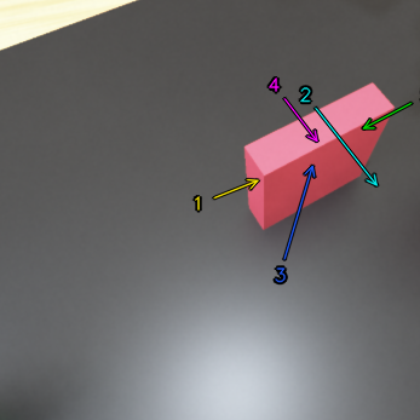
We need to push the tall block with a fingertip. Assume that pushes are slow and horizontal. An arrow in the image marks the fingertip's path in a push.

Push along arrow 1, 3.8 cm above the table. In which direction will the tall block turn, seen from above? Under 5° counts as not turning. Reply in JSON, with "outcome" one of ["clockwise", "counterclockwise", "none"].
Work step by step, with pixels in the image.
The push goes from (214, 198) to (257, 180).
In the image, it goes mostly right.
The center of mass is at (312, 164). Projected to the push's height, it's at (314, 157).
The push's line passes through the center of mass.
Pushing right, through the center of mass, slides it with almost no turn.
Answer: {"outcome": "none"}
